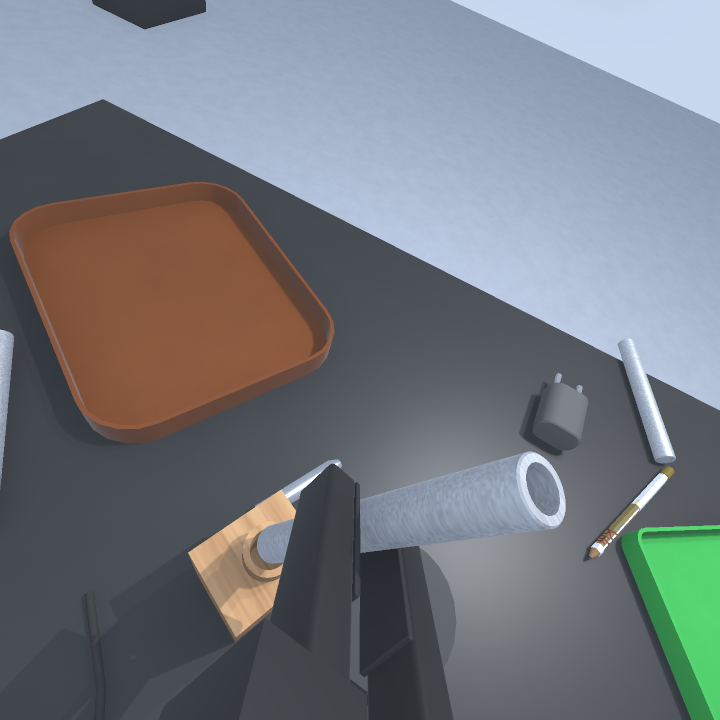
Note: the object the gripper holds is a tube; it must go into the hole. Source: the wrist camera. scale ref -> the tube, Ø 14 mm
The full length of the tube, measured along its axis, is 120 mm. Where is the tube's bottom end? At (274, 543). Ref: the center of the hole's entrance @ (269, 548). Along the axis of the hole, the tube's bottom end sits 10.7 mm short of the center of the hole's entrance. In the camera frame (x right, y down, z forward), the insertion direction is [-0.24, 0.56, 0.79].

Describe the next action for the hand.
Tilt the tube's top 20.6 deg left and 5.4 deg toward the top of the picture, pivoting on its tip. Move the tube 0.9 mm left. Then guide it straight in.
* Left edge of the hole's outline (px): (249, 547)
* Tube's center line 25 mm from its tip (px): (304, 537)
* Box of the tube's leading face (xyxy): [257, 524, 290, 563]
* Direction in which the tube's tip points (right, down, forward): [-0.56, 0.40, 0.72]
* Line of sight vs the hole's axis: 11.5 deg
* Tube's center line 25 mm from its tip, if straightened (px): (279, 527)
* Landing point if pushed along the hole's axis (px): (272, 549)
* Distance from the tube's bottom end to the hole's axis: 1.0 mm
